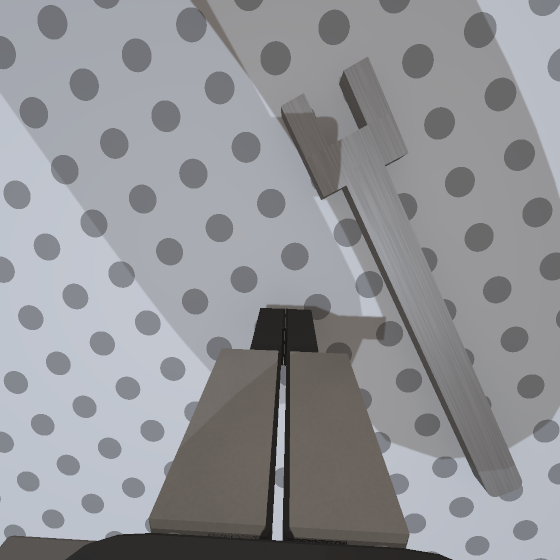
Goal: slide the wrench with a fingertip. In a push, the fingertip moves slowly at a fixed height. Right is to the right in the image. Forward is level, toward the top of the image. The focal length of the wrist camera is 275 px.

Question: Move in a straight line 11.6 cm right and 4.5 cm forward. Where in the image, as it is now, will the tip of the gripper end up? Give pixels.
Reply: (512, 243)

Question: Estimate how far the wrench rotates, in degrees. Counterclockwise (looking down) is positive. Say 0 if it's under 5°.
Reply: -29

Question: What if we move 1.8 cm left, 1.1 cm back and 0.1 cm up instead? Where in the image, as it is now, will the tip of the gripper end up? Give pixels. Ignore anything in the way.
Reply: (253, 344)

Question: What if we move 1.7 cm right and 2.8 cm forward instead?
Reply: (317, 276)

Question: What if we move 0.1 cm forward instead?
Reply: (285, 324)
